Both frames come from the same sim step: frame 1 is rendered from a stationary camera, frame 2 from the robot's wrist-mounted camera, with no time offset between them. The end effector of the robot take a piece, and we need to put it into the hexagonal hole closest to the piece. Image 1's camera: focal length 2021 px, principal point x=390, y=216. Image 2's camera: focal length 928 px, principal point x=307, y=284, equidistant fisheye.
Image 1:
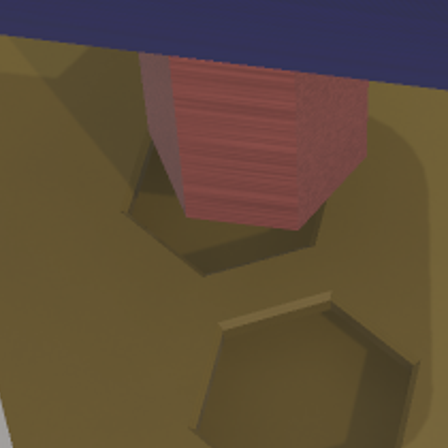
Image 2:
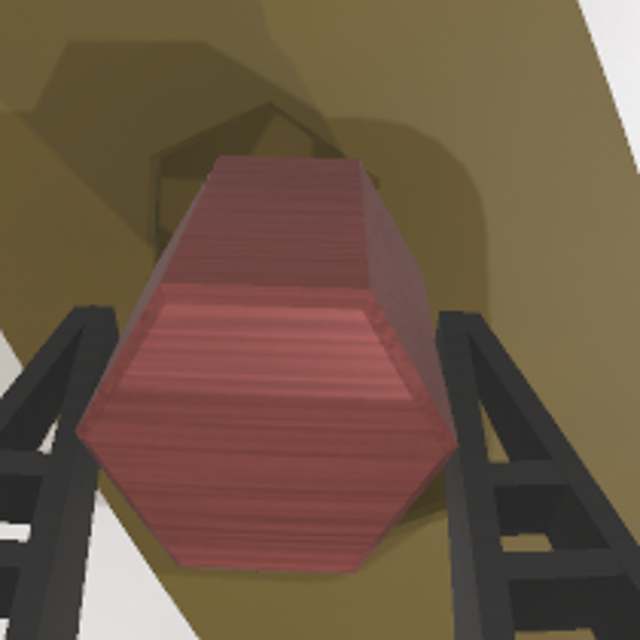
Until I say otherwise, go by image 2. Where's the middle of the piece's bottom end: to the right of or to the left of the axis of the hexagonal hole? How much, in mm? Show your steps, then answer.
Leading end at x=288, y=266, hexagonal hole at x=258, y=230
Gap along the axis ≈ 11.1 mm
Pushed straight in, it lands at x=294, y=237
Its miss has a component of 36.3 px right
Scale that way ≈ 7.3 px/mm
Offset = 36.3 / 7.3 = 5.0 mm
Answer: Right, 5.0 mm

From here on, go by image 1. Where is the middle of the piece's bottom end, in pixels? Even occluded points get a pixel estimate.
x=257, y=148

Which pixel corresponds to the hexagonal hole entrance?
x=230, y=180

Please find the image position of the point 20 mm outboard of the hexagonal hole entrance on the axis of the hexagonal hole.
x=223, y=106

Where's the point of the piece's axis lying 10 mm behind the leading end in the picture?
x=255, y=110

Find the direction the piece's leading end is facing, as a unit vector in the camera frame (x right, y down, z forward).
[-0.03, 0.53, 0.85]

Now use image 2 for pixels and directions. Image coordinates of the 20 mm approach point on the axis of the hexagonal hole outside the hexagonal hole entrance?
x=241, y=285

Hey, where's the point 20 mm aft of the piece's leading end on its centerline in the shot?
x=278, y=335

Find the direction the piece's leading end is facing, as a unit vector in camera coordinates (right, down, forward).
[0.03, -0.38, 0.92]

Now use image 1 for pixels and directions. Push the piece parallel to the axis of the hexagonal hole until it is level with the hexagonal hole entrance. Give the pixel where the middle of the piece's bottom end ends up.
x=260, y=188

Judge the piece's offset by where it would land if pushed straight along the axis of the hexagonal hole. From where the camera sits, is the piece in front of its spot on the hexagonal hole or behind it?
in front

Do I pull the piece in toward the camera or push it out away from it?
Push it out away from the camera, 2.0 mm.

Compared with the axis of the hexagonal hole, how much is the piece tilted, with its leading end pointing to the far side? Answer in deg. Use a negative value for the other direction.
1

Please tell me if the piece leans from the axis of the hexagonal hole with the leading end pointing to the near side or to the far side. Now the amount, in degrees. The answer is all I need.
Far side, 1°
